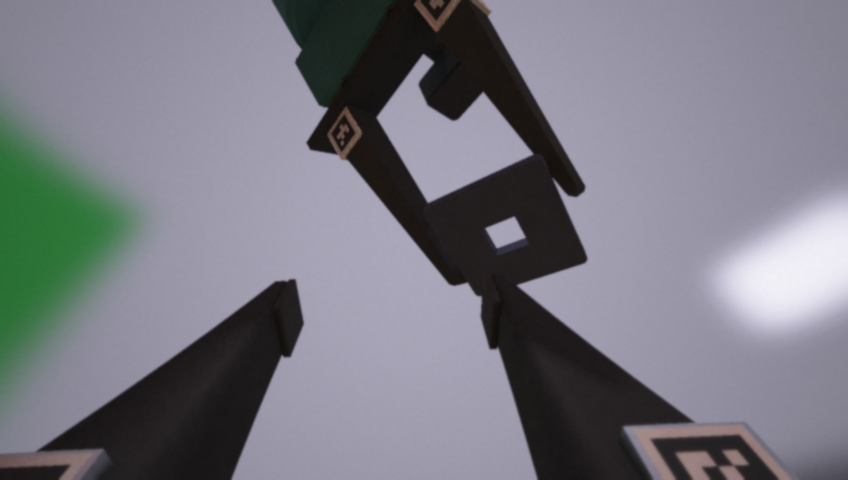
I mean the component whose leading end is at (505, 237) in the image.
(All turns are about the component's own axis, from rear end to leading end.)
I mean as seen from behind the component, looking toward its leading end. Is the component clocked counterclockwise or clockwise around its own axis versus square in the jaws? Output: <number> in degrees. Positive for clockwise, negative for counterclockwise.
-20
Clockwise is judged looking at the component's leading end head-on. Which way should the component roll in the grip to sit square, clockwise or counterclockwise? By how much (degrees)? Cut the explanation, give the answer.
counterclockwise, 20°
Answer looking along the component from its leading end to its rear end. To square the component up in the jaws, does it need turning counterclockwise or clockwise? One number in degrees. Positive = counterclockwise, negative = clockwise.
+20
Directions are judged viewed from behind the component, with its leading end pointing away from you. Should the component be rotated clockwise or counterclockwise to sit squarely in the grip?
clockwise
